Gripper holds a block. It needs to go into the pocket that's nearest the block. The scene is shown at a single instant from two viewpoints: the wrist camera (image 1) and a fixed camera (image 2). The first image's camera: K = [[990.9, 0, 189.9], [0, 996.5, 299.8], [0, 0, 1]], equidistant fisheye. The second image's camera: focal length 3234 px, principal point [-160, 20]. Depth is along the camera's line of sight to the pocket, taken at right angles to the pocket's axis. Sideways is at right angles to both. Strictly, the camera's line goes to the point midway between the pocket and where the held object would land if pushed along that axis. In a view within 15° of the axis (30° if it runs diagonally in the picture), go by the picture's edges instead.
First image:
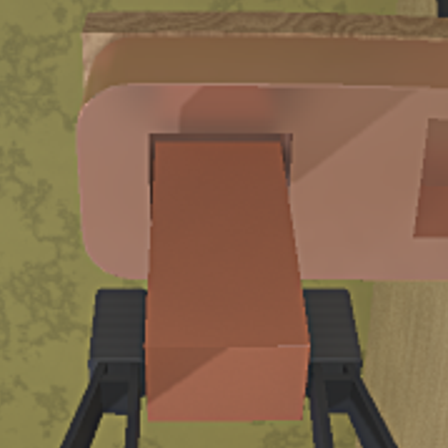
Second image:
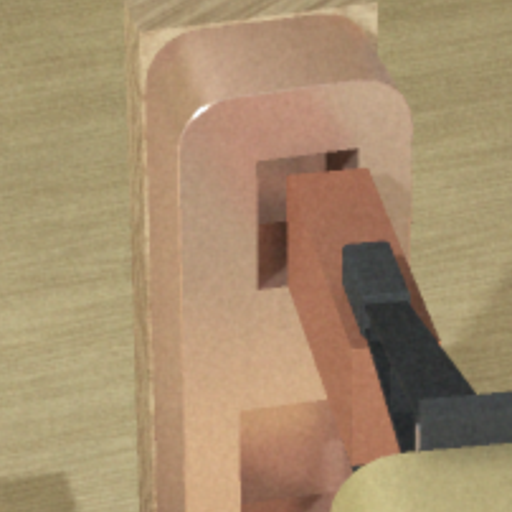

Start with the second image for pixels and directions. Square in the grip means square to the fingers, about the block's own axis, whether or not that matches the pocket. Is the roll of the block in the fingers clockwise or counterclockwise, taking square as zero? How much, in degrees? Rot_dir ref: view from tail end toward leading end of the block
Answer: 0°
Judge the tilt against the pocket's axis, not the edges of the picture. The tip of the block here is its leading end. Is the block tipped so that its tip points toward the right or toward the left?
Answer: Its tip points toward the right.
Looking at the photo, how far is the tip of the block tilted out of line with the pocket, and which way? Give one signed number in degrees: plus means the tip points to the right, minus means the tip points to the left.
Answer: 4°
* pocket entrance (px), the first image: [219, 177]
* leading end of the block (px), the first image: [217, 175]
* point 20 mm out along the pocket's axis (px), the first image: [222, 222]
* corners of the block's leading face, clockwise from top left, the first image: [155, 141], [280, 142], [276, 208], [157, 208]
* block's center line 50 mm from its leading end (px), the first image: [223, 323]
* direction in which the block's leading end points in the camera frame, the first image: [0.00, -0.63, 0.78]
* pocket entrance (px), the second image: [307, 219]
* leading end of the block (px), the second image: [327, 226]
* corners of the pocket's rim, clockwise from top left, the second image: [256, 161], [358, 148], [357, 277], [257, 290]
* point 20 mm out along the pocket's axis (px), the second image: [333, 269]
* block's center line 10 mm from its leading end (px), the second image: [336, 251]
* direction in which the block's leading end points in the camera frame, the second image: [-0.07, -0.46, 0.89]
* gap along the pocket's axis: 4.6 mm
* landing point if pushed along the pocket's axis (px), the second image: [321, 215]
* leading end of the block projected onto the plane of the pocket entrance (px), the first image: [216, 166]
